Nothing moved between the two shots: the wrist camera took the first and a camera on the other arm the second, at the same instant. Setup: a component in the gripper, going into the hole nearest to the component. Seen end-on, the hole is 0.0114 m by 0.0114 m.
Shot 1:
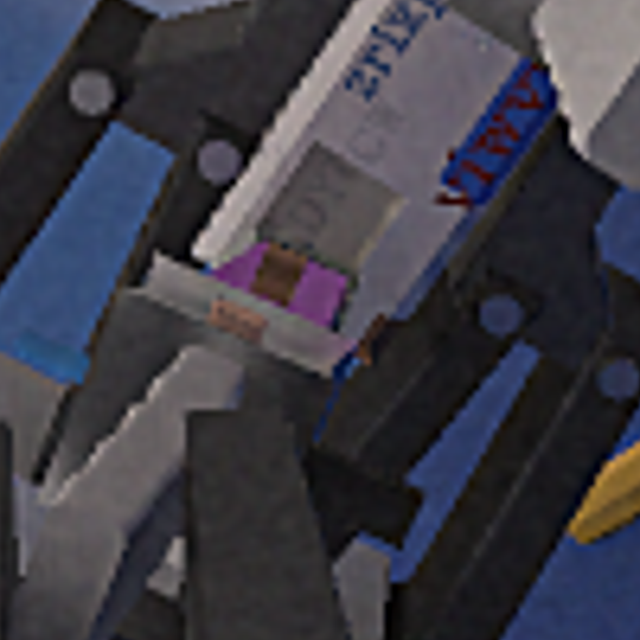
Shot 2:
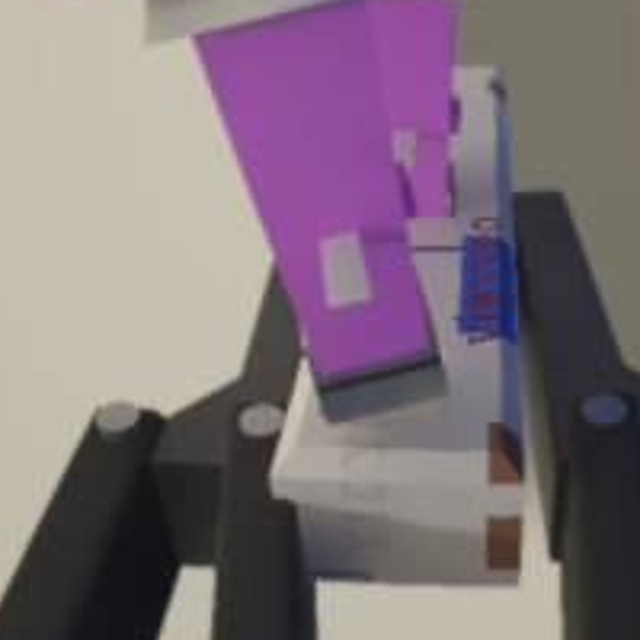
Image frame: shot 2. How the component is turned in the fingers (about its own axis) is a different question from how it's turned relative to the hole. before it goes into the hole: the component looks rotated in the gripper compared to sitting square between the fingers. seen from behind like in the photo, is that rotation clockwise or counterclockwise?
clockwise

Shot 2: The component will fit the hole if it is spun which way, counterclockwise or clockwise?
clockwise

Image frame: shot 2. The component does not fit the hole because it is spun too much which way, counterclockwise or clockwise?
counterclockwise

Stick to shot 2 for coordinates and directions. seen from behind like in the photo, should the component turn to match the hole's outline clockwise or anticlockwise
clockwise

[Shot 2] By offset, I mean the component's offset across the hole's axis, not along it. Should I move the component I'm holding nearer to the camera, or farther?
I should move it farther.

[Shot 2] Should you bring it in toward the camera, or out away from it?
Out away from it

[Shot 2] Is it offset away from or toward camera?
Toward

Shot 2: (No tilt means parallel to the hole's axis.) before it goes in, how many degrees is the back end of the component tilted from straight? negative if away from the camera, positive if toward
-2°

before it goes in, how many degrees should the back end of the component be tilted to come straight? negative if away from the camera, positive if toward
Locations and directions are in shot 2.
+2°

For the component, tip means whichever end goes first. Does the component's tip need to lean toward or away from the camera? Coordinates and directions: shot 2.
It needs to lean away from the camera.

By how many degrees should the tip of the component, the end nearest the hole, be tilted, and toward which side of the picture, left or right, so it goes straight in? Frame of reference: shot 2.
11° to the left
